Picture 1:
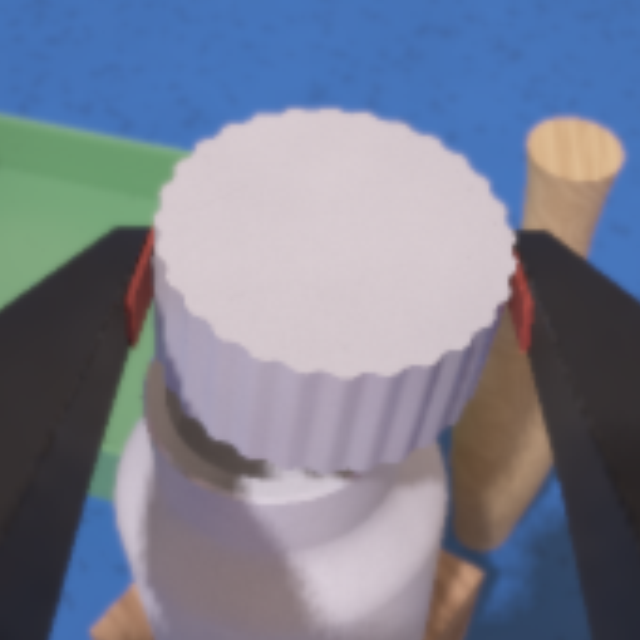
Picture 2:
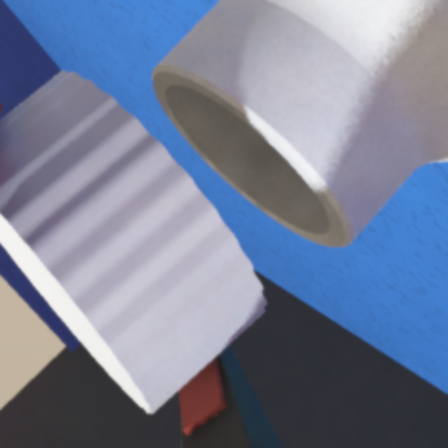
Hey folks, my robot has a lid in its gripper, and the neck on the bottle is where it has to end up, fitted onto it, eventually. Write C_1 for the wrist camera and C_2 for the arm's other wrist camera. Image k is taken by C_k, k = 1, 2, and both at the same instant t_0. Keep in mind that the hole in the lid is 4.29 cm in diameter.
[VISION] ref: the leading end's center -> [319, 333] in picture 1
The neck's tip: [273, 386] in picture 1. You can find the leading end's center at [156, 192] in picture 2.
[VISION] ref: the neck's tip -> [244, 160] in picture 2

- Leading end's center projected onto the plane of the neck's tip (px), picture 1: [319, 387]
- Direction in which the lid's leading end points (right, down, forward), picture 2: [0.77, -0.61, 0.20]
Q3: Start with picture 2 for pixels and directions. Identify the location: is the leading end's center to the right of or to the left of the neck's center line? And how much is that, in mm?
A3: Left, 7 mm
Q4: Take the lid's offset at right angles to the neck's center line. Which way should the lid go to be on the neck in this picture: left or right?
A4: right
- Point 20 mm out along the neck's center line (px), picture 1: [268, 306]
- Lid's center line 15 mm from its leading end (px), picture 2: [82, 254]
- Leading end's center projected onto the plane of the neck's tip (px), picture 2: [215, 128]
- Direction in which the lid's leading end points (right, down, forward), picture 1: [-0.10, 0.77, 0.63]
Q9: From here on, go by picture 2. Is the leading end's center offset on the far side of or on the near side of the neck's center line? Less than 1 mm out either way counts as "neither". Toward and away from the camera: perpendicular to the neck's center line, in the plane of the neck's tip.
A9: Near side
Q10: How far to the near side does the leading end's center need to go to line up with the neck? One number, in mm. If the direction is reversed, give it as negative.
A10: -3
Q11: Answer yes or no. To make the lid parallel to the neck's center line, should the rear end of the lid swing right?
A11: Yes
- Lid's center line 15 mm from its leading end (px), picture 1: [331, 265]
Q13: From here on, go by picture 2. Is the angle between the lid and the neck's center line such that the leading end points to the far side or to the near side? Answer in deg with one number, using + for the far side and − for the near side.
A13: 2
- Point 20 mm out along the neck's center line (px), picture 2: [160, 251]
